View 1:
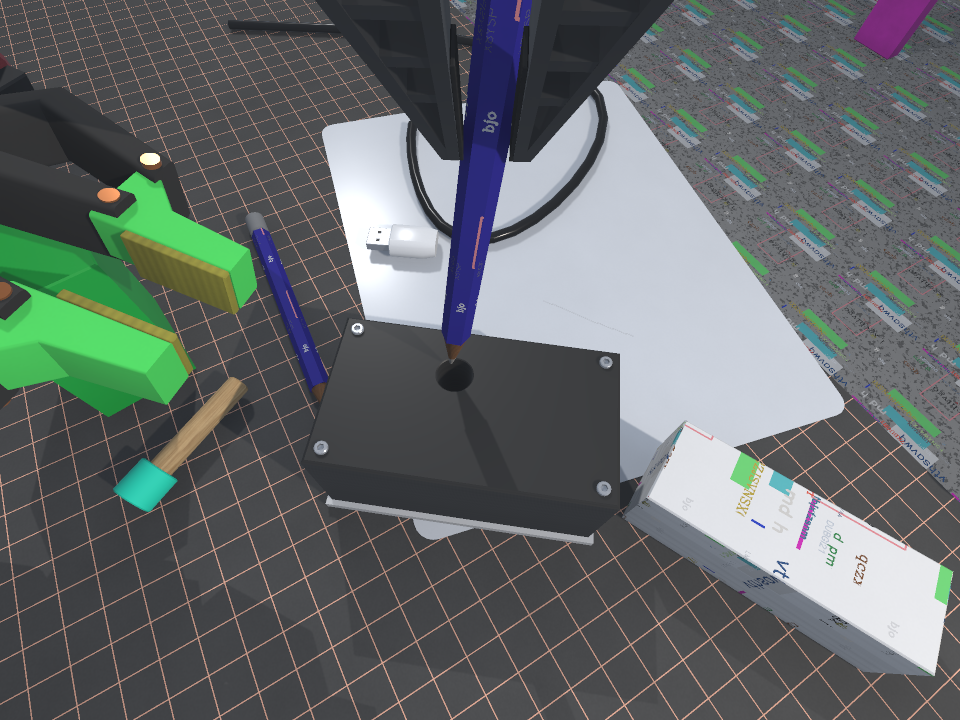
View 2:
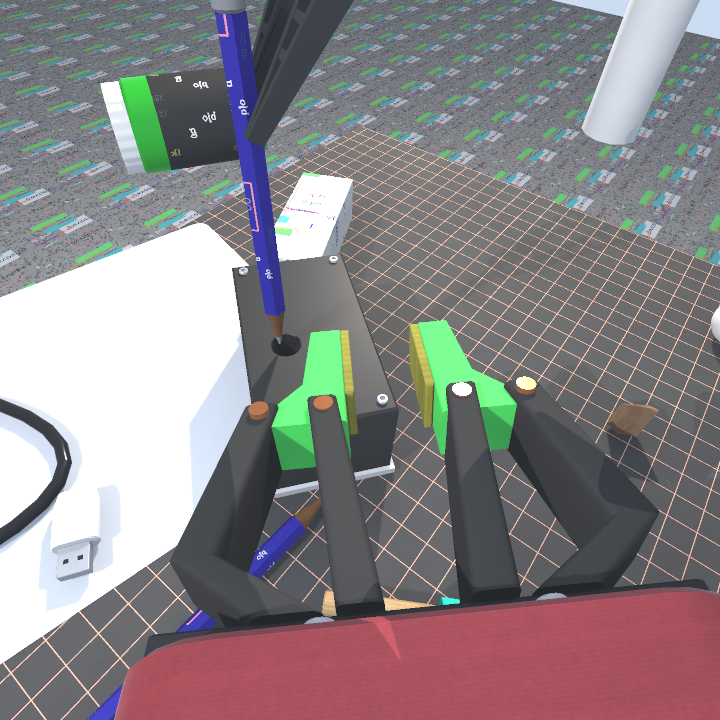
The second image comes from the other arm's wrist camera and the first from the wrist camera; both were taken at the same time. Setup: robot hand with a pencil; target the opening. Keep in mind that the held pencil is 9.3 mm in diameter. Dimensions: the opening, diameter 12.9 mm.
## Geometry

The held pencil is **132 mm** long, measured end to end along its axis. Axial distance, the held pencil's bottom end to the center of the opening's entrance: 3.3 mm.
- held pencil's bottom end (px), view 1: (451, 362)
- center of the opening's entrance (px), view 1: (454, 374)
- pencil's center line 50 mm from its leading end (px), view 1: (465, 270)
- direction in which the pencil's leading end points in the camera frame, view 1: [-0.12, 0.49, 0.86]
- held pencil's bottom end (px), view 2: (279, 343)
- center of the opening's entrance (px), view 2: (286, 344)
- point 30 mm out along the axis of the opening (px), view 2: (280, 293)
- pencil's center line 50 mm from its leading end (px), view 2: (264, 241)
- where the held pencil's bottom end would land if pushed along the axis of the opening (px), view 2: (280, 348)
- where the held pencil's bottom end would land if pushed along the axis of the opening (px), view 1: (451, 367)
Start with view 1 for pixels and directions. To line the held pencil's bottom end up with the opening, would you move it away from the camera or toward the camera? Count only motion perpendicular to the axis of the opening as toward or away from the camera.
toward
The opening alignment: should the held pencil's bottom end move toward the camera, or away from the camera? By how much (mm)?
toward, 3.0 mm
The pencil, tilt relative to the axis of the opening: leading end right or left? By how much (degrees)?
left, 5 degrees
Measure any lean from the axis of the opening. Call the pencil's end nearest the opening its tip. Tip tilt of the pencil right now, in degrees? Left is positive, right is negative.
+5°
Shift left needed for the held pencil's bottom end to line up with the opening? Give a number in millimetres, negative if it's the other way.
-1.0
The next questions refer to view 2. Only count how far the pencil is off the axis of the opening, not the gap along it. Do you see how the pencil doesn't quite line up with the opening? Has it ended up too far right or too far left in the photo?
It's ended up too far left.
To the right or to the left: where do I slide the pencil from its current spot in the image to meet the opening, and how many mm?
To the right, 2.6 mm
